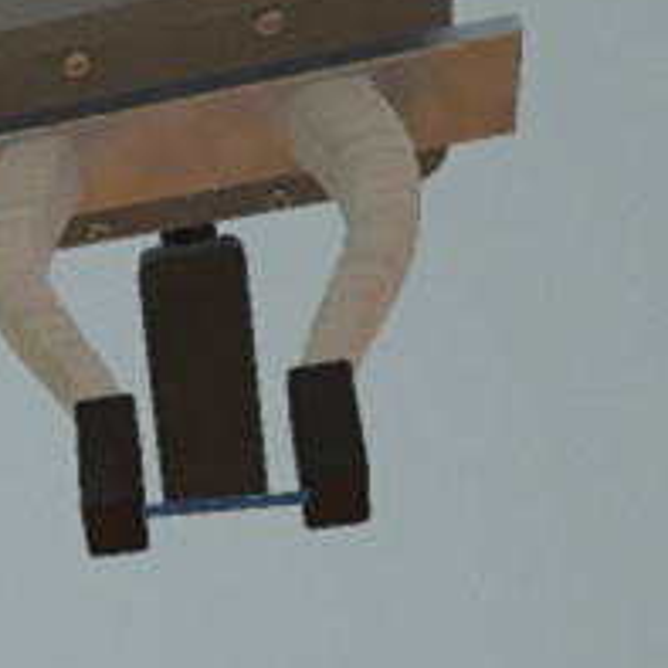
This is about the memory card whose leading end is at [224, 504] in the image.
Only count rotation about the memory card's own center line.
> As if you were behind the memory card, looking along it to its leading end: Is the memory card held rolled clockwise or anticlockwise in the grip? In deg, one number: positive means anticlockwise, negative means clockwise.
3

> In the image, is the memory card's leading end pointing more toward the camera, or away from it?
toward

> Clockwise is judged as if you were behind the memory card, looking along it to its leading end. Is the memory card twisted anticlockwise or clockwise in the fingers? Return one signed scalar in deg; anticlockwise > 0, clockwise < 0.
3

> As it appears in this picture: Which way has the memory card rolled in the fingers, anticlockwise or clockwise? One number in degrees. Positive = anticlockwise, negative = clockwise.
-3
